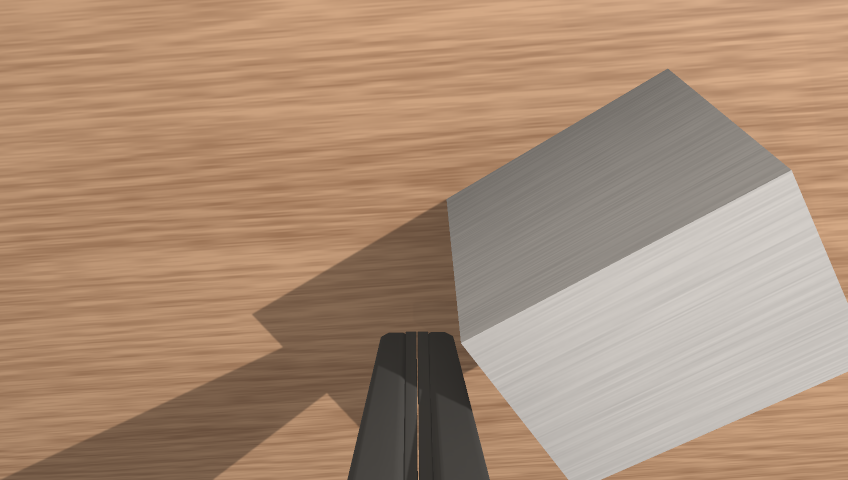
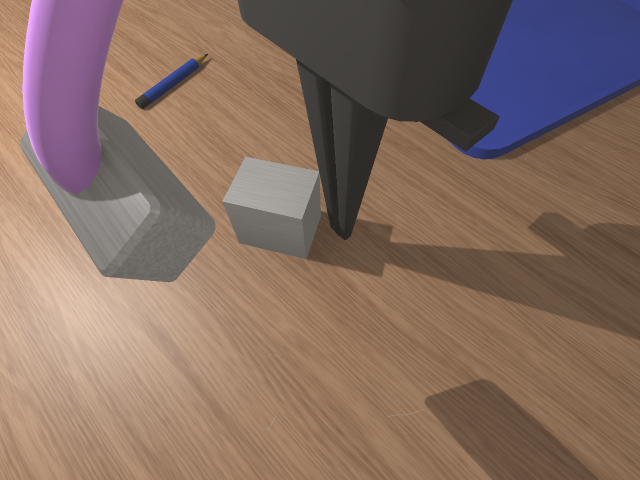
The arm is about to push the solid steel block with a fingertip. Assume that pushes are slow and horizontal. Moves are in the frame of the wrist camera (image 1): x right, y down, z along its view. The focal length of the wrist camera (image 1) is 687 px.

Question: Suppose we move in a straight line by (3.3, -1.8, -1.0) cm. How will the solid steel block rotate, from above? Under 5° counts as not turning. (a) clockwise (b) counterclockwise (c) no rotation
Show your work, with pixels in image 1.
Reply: The push goes from (417, 340) to (591, 250).
In image 1, it goes mostly right.
The center of mass is at (624, 266). Projected to the push's height, it's at (611, 240).
The push's line passes through the center of mass.
Pushing right, through the center of mass, slides it with almost no turn.
Answer: c
